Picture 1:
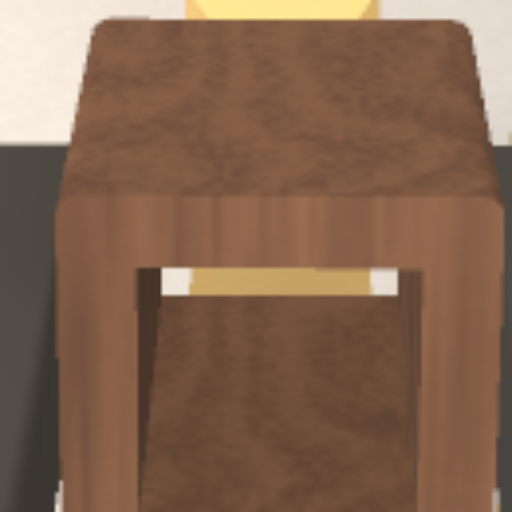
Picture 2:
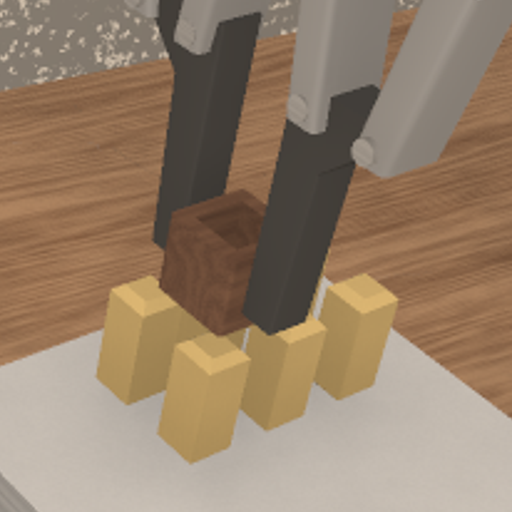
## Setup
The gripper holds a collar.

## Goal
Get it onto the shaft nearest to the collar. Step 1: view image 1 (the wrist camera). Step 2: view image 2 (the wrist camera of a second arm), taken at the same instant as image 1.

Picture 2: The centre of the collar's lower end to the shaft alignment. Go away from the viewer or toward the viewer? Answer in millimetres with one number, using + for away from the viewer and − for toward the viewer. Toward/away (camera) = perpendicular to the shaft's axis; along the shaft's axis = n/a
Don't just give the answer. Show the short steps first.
Picture 2: leading end at (223, 299), shaft at (214, 344)
Picture 1: leading end at (280, 188), shaft at (282, 93)
Let g be the gap along the axis, d the offset away from picture 2's camera, and s the offset to the right in picture 2
s ≈ -0.3 mm
In picture 2 it looks 8.5 mm out along the axis: 0.8 g + 0.6 d = 8.5
In picture 1 it looks 0.0 mm across the axis (right is positive): 0.67 d - 0.75 s = 0.0
Solving: g = 10.9 mm, d = -0.3 mm
Answer: 0.3
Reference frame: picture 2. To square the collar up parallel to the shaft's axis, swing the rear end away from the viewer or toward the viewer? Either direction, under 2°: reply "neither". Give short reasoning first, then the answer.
If it were straight, the collar would be seen about 55° from end-on
It's seen about 55° from end-on
Its rear end leans 55 - 55 = 0°
Answer: neither
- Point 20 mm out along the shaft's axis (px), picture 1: (280, 302)
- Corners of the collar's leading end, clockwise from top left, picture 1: (91, 15), (472, 17), (461, 354), (96, 352)
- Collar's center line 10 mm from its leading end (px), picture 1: (279, 303)
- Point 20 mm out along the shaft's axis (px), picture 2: (233, 258)
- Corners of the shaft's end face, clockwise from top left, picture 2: (190, 339), (216, 329), (238, 348), (212, 358)
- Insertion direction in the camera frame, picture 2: [-0.09, 0.78, 0.62]
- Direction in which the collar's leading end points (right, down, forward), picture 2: [-0.09, 0.78, 0.62]
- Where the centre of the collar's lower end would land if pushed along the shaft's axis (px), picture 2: (213, 344)
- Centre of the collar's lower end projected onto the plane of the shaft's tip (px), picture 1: (281, 85)
